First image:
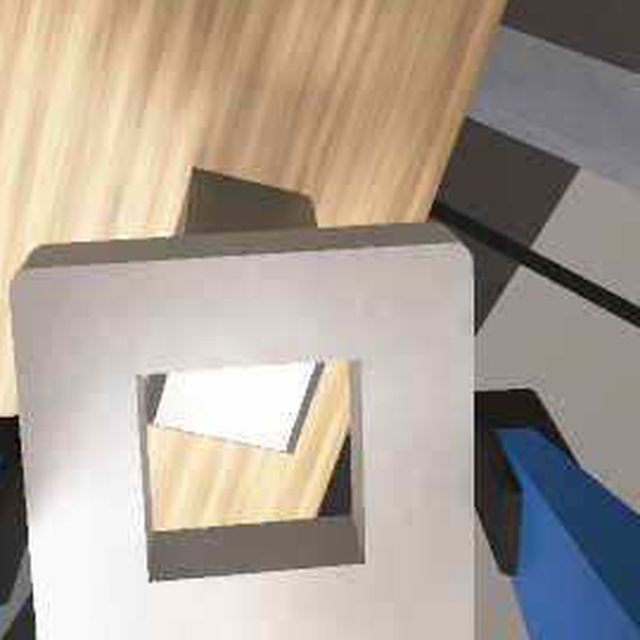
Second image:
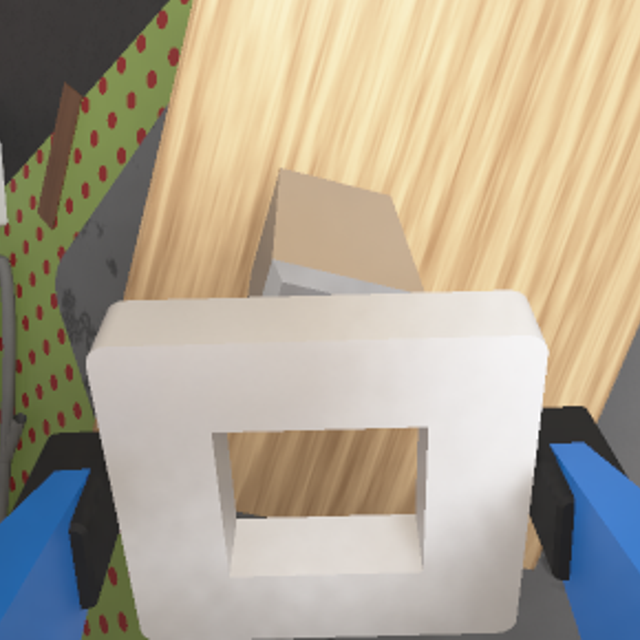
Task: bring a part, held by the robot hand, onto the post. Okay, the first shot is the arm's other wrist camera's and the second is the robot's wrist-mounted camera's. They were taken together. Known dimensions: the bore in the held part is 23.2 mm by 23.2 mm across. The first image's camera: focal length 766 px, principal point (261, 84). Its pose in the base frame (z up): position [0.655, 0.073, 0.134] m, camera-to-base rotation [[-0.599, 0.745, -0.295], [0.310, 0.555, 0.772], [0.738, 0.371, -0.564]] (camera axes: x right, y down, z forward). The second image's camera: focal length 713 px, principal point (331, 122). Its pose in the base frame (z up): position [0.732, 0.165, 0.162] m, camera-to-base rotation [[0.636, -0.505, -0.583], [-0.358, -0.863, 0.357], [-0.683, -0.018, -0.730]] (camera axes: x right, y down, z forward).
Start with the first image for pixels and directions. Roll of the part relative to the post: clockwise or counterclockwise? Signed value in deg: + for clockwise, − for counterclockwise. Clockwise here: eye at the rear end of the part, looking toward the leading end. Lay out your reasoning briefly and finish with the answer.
Across its leading end, its midline runs from (41, 445) to (450, 414)
Matched to the post, that would run from (46, 385) to (442, 471)
So it's rolled about 18° counterclockwise
=> -18

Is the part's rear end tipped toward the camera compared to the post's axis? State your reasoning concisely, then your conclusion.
If it were straight, the part would be seen about 40° from end-on
It's seen about 32° from end-on
Its rear end leans 40 - 32 = 8° toward the camera, so its leading end points away from the camera
=> yes

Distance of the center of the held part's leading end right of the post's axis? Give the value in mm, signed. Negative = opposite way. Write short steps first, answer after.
Leading end at (249, 429), post at (237, 381)
Gap along the axis ≈ 14.3 mm
Pushed straight on, it lands at (247, 353)
Its miss has a component of 9.9 px right
Scale that way ≈ 7.52 px/mm
Offset = 9.9 / 7.52 = 1.3 mm
=> 1.3

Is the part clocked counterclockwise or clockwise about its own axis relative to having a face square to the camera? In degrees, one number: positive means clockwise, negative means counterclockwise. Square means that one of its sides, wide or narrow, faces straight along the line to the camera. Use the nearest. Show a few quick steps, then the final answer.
Across its leading end, its midline runs from (41, 445) to (450, 414)
Square to the camera, that would run from (42, 455) to (450, 404)
So it's rolled about 3° clockwise
=> 3

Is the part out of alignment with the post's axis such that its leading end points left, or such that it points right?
left

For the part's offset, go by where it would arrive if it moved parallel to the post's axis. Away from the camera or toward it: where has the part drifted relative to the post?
Toward it

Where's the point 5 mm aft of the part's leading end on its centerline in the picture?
(252, 456)

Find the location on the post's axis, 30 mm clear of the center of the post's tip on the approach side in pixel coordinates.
(240, 582)

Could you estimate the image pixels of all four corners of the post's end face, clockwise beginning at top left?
(187, 306), (324, 337), (284, 450), (153, 423)

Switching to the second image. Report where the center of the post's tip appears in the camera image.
(328, 354)

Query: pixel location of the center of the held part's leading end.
(323, 450)

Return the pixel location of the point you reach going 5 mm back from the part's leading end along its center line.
(323, 485)

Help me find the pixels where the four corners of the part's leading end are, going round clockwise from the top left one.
(103, 299), (530, 288), (501, 572), (156, 582)

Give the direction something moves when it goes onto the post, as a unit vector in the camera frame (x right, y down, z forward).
[-0.04, -0.25, 0.97]

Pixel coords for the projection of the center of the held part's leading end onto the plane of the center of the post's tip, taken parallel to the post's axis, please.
(320, 380)
